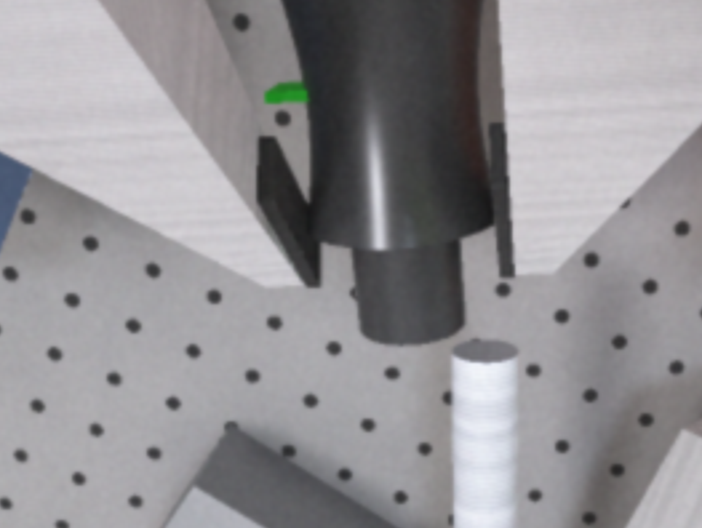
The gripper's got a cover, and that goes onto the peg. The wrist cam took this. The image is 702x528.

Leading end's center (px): (413, 326)
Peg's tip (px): (485, 351)
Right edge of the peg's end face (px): (518, 350)
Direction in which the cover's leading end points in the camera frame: [0.06, 0.92, 0.38]
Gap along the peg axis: 2.5 mm
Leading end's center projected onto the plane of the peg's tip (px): (413, 349)
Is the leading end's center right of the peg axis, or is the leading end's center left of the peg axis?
Left
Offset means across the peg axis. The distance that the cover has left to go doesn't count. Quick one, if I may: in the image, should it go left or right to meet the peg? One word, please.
right
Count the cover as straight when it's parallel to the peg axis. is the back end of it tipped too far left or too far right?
left
